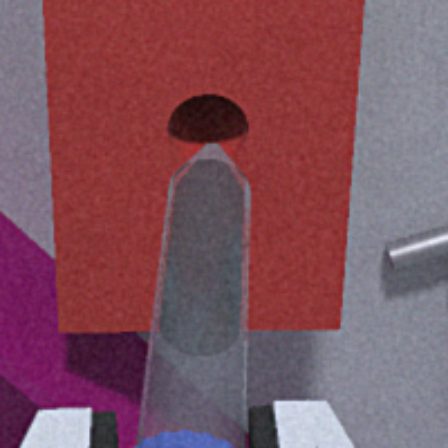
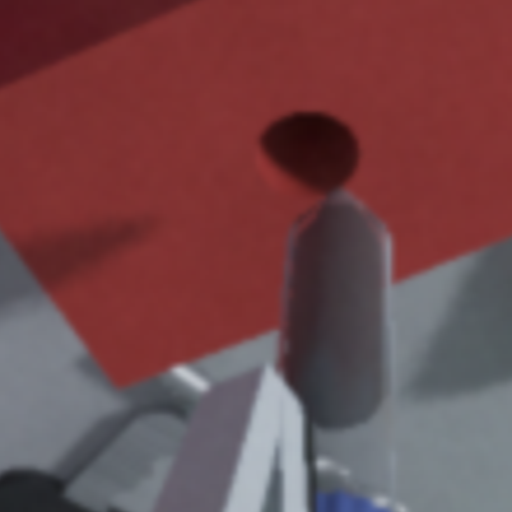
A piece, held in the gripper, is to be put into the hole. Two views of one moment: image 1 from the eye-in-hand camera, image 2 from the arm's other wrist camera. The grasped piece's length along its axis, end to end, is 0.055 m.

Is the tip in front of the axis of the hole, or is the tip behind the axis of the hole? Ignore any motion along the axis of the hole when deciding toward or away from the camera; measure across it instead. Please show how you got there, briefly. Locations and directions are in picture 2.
Picture 2: tip at (340, 199), hole at (307, 155)
Picture 1: tip at (212, 150), hole at (207, 129)
Let g be the gap along the axis, d the offset away from picture 2's camera, and s the offset to the right in picture 2
s ≈ 3.0 mm
In picture 2 it looks 4.4 mm out along the axis: 0.55 g + 0.84 d - 0.01 s = 4.4
In picture 1 it looks 0.3 mm across the axis (right is positive): 0.88 d + 0.48 s = 0.3
Solving: g = 10.0 mm, d = -1.3 mm
So: in front

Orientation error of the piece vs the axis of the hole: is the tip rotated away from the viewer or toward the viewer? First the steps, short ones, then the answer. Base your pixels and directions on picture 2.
If it were straight, the piece would be seen about 35° from end-on
It's seen about 30° from end-on
Its back end leans 35 - 30 = 5° toward the viewer, so its tip points away from the viewer
So: away

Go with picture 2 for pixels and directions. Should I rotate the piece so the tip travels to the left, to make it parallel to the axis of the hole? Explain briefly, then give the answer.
Tip at (340, 199)
30 mm back along its center line: (333, 387)
If it were straight, that would be at (353, 409)
The difference has a component of 19.4 px to the left
At about 12.48 px/mm, that's 19.4 / 12.48 = 1.6 mm
Its back end leans asin(1.6 / 30) = 3° that way, so its tip points to the right
So: yes
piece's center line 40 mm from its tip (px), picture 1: (194, 397)
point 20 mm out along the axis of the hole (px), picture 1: (216, 222)
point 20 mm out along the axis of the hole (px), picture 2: (311, 273)
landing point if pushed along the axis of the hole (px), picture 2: (336, 143)
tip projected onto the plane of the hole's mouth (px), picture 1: (208, 108)

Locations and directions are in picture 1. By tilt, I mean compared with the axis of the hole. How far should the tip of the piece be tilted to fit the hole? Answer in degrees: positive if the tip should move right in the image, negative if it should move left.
-5°

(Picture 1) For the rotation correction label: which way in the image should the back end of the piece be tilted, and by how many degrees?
Right, 5°
